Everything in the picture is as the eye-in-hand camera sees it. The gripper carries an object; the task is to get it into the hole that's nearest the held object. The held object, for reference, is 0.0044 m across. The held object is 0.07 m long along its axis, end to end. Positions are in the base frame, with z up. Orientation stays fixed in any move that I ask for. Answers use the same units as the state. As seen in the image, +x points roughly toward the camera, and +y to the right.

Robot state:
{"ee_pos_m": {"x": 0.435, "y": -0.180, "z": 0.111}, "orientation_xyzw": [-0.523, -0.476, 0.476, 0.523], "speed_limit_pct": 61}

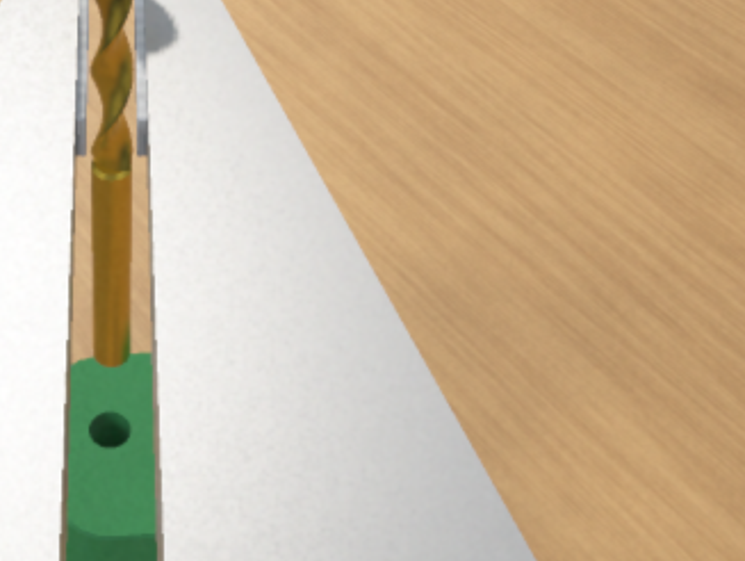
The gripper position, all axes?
{"x": 0.435, "y": -0.180, "z": 0.111}
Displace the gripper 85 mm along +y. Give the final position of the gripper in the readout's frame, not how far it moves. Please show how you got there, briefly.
Now at {"x": 0.435, "y": -0.180, "z": 0.111}
Move by {"x": 0.000, "y": 0.085, "z": 0.000}
x: 0.435 + 0.000 = 0.435
y: -0.180 + 0.085 = -0.095
z: 0.111 + 0.000 = 0.111
Answer: {"x": 0.435, "y": -0.095, "z": 0.111}
